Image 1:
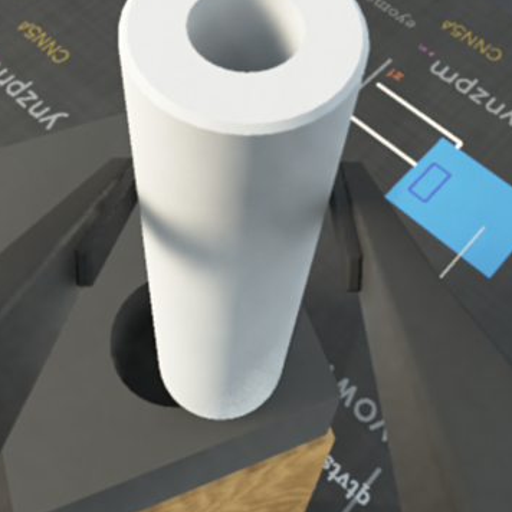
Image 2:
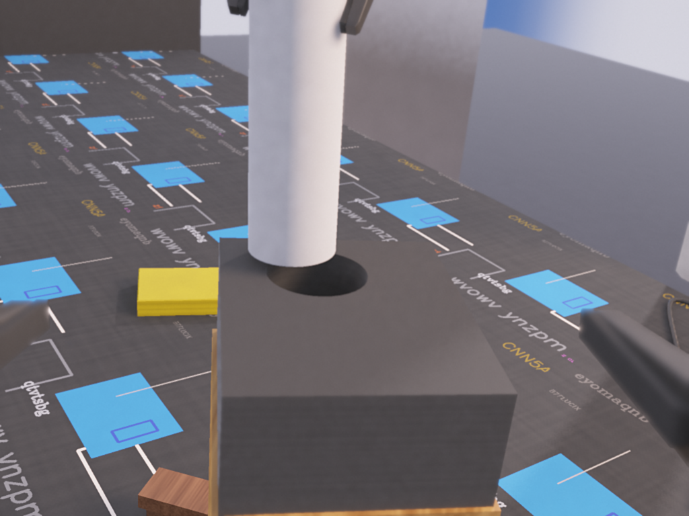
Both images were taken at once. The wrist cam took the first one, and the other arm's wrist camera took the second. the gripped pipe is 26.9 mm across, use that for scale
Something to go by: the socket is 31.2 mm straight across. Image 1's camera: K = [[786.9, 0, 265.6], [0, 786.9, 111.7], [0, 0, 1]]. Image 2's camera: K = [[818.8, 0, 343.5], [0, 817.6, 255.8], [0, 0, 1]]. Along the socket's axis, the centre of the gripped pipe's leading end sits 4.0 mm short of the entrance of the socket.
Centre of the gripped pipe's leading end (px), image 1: (221, 355)
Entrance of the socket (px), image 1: (179, 336)
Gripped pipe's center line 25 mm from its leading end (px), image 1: (224, 312)
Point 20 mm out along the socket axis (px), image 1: (173, 302)
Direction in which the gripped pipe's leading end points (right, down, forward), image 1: [-0.07, 0.58, 0.81]
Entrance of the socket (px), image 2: (317, 272)
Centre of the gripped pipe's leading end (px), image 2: (291, 248)
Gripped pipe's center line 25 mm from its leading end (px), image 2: (294, 171)
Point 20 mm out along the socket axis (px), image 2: (322, 211)
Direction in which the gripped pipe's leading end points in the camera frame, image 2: [-0.05, 0.91, 0.41]
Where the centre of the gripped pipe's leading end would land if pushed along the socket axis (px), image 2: (291, 259)
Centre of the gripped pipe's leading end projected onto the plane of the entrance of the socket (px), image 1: (221, 361)

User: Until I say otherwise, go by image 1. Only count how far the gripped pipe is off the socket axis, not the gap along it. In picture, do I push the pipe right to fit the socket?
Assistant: No

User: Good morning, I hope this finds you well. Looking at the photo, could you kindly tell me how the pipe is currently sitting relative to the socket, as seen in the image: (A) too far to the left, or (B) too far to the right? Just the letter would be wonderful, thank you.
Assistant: B

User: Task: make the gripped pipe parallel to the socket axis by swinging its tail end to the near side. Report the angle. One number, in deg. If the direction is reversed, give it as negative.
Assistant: -1

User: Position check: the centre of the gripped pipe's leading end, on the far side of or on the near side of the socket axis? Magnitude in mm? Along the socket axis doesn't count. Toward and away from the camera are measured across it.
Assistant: 7 mm to the near side

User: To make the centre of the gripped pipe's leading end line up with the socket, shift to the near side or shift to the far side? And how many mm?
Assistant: 7 mm to the far side

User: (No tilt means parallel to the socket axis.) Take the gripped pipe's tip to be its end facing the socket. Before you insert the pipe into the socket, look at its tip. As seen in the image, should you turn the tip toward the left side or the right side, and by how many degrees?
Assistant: The right side, 2 degrees

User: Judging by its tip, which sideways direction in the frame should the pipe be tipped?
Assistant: Right
